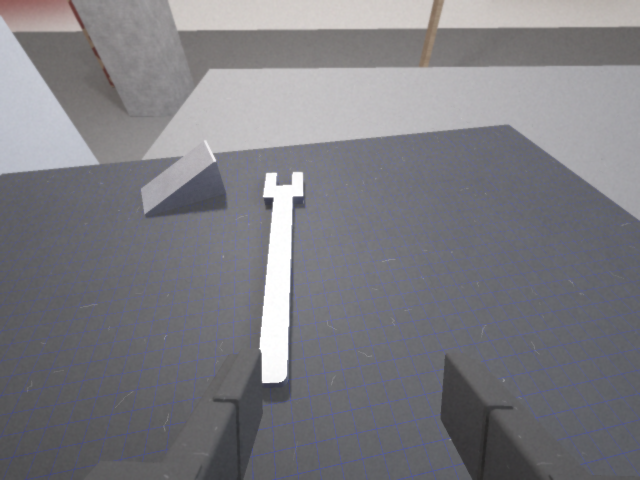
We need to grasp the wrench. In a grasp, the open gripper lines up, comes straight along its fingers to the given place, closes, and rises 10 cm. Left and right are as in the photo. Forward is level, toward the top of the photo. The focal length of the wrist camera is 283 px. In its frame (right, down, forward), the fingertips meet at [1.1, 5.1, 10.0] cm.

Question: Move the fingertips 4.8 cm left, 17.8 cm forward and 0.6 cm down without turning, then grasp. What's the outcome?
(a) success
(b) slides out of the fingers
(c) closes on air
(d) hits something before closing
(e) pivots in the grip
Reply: c

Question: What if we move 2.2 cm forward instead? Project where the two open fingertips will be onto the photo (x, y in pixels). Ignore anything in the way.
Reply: [270, 325] and [426, 328]

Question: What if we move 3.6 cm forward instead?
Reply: [273, 294] and [418, 297]

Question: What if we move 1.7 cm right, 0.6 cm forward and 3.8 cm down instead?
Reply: [314, 392] and [450, 395]

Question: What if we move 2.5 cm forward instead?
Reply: [271, 316] and [424, 319]

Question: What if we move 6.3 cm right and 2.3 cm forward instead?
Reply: [423, 321] and [581, 324]

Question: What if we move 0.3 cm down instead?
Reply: [263, 384] and [439, 389]

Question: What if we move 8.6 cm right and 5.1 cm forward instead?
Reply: [459, 266] and [595, 268]
